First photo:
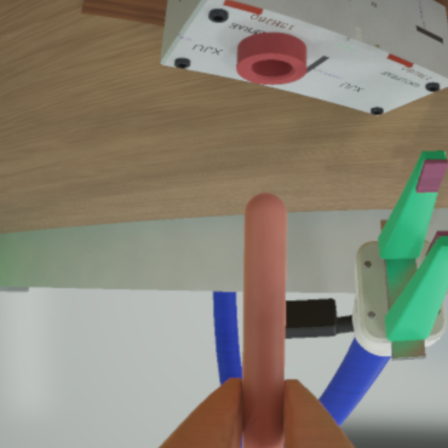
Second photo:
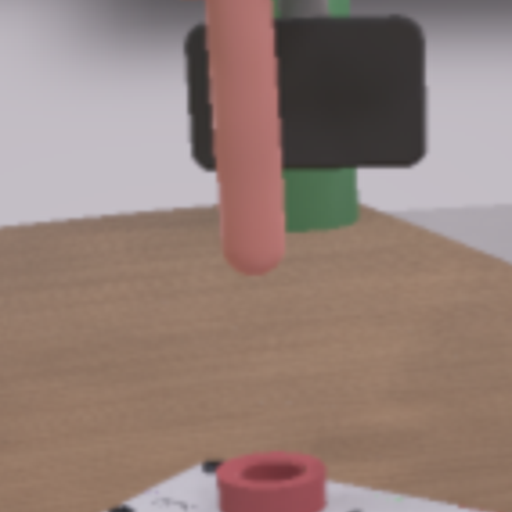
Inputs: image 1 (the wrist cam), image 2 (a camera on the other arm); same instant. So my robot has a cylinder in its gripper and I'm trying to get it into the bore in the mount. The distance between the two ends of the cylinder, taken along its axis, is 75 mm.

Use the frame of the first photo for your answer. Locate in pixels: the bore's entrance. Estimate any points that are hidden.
[271, 70]
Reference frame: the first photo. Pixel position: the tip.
[265, 193]
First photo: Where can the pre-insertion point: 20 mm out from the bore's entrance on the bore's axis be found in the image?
[270, 137]
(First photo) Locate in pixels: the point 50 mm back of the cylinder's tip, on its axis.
[263, 389]
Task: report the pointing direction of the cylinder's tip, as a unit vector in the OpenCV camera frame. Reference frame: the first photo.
[0.01, -1.00, 0.02]
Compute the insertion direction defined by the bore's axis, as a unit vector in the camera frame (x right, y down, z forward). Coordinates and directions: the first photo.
[0.01, -1.00, 0.02]
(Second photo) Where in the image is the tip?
[255, 275]
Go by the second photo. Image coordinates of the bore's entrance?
[271, 469]
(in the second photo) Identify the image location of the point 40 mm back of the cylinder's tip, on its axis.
[240, 39]
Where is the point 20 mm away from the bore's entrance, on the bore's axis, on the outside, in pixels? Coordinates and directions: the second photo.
[265, 360]
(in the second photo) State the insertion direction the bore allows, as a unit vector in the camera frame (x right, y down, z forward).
[0.07, 0.92, 0.39]
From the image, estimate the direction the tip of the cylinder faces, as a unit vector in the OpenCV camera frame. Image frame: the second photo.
[0.07, 0.92, 0.38]
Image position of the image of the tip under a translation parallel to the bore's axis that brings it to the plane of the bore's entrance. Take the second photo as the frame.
[265, 469]
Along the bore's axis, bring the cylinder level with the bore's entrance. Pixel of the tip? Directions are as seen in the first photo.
[268, 70]
